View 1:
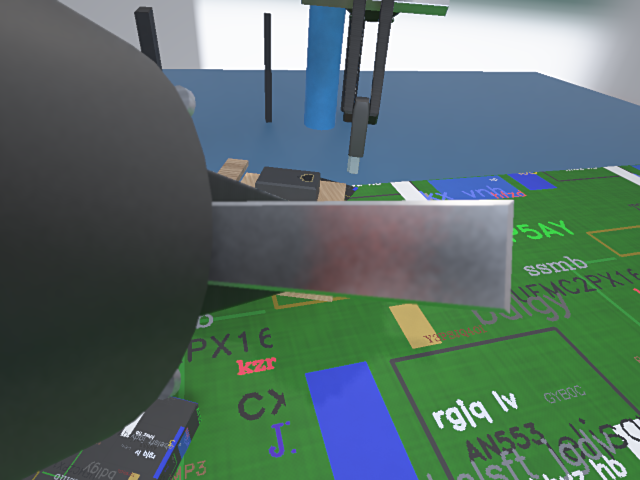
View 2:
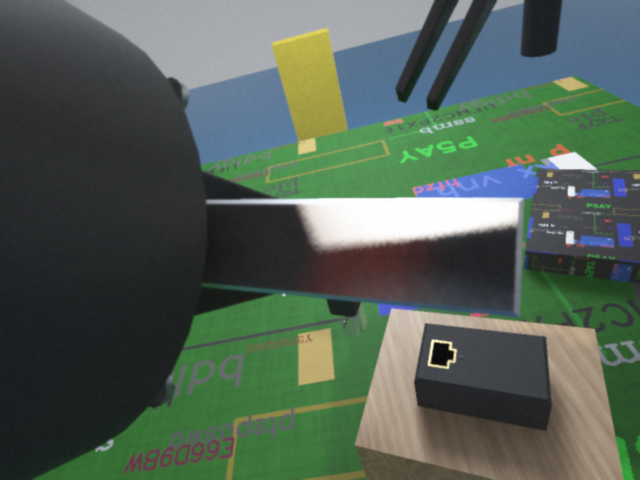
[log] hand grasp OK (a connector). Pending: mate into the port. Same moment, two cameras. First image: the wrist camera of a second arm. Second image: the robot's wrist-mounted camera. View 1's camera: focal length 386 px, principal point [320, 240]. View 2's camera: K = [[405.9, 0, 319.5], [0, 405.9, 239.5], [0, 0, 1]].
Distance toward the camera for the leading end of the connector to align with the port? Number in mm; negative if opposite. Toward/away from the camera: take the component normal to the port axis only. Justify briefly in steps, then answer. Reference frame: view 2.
View 2: lower end at [353, 325], port at [440, 353]
View 1: lower end at [353, 170], port at [308, 177]
Let g be the gap along the axis, d the offset away from view 2's camera, and s the offset to the right in view 2
s ≈ -34.4 mm
In view 2 it looks 12.4 mm out along the axis: 0.59 g + 0.8 d + 0.13 s = 12.4
In view 1 it looks 7.8 mm out along the axis: 0.9 g - 0.43 d - 0.1 s = 7.8
Solving: g = 11.0 mm, d = 13.0 mm
Answer: 13.0
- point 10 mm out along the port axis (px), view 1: [308, 166]
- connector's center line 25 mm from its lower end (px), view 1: [357, 141]
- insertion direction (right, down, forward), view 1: [-0.06, 0.82, 0.58]
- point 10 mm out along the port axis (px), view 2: [438, 339]
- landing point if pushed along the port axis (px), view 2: [358, 341]
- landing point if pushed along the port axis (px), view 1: [352, 183]
